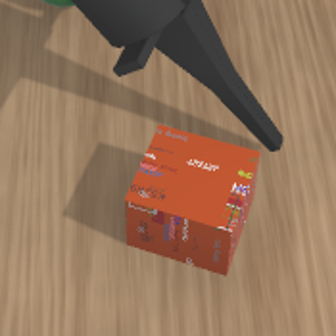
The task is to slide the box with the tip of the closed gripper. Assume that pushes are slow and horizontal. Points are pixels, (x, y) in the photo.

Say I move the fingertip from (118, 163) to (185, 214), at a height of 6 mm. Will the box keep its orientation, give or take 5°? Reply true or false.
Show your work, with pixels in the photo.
In the photo, it goes mostly right.
The center of mass is at (192, 199). Projected to the push's height, it's at (191, 215).
The push's line passes through the center of mass.
Pushing right, through the center of mass, slides it with almost no turn.
Answer: true
